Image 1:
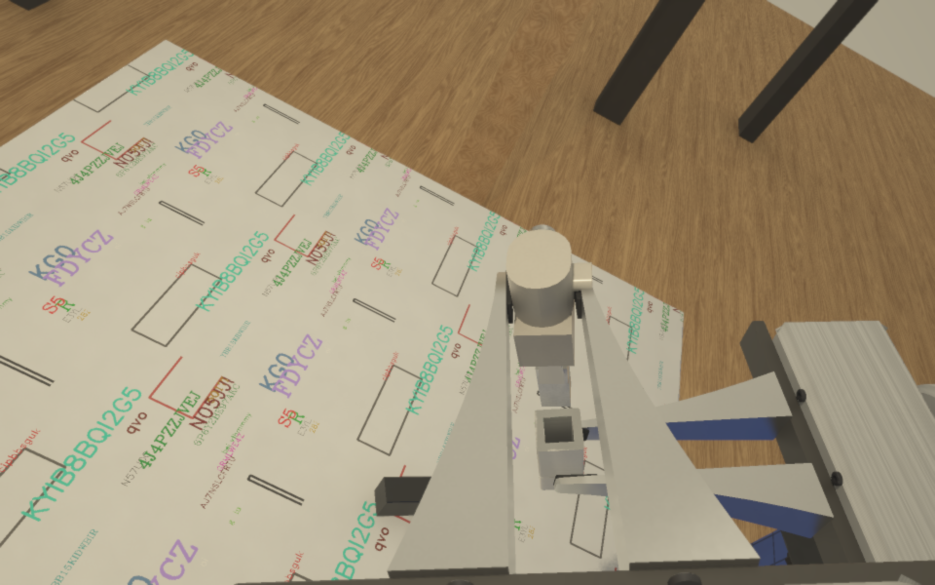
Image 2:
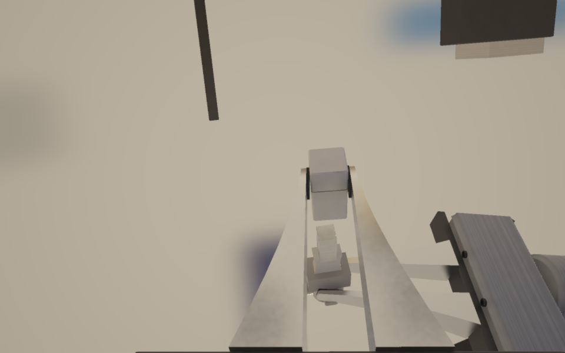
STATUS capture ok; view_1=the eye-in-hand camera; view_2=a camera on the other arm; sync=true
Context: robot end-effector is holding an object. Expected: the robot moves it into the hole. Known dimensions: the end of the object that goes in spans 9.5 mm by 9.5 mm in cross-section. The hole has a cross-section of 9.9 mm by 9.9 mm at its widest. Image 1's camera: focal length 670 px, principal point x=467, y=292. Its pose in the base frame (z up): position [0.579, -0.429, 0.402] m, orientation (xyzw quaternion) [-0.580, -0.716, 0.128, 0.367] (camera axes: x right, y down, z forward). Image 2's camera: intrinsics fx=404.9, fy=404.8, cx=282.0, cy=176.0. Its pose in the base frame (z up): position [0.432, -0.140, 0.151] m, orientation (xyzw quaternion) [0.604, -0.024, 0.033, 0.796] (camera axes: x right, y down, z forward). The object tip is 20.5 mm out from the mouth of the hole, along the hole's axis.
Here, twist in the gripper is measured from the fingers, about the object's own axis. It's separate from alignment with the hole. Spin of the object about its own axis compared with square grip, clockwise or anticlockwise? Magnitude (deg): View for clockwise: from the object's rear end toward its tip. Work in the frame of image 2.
clockwise, 5 degrees
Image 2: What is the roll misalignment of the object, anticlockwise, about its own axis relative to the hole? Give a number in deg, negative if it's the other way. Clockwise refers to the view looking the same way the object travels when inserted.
-5
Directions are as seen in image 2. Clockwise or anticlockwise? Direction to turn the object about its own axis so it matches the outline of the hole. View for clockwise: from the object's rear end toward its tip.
anticlockwise
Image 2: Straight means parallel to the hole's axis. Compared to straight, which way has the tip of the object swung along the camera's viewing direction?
Toward the camera
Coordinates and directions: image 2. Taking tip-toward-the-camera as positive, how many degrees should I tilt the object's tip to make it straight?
-3 degrees
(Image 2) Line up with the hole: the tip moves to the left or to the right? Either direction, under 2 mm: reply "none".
none
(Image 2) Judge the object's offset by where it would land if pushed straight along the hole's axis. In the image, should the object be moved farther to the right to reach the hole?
Yes
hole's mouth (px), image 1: x=558, y=429
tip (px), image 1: x=556, y=394
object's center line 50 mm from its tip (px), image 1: x=543, y=297
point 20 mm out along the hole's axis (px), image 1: x=557, y=399
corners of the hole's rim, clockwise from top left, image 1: x=543, y=417, x=571, y=416, x=574, y=441, x=545, y=442
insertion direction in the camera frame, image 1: [0.13, 0.65, 0.75]
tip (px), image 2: x=326, y=232
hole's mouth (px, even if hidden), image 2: x=328, y=206
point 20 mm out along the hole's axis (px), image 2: x=329, y=231
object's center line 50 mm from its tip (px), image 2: x=327, y=278
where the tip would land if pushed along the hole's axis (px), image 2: x=325, y=207
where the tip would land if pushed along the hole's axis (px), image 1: x=558, y=425
